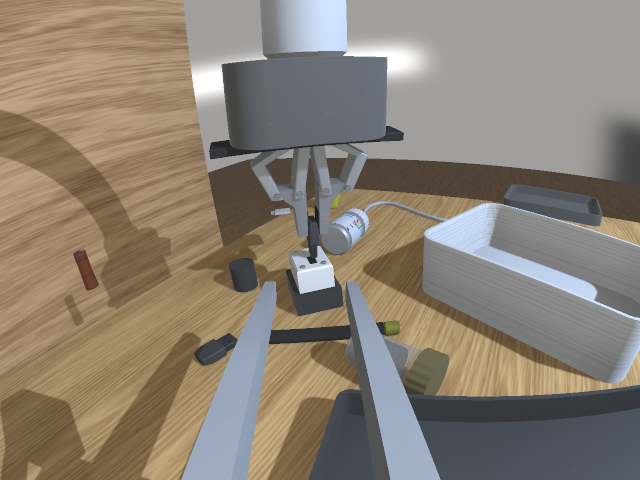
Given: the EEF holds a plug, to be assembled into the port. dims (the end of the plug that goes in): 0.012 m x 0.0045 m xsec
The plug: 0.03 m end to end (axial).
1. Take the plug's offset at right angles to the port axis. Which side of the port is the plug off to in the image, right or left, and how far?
Right, 1 mm
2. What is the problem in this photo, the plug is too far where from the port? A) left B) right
B
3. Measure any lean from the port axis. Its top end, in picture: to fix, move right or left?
left
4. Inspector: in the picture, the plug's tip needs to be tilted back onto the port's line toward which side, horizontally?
Right
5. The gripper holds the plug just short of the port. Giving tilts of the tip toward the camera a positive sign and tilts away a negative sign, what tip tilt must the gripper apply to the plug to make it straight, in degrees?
+8°
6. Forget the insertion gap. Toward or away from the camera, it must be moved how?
Toward the camera
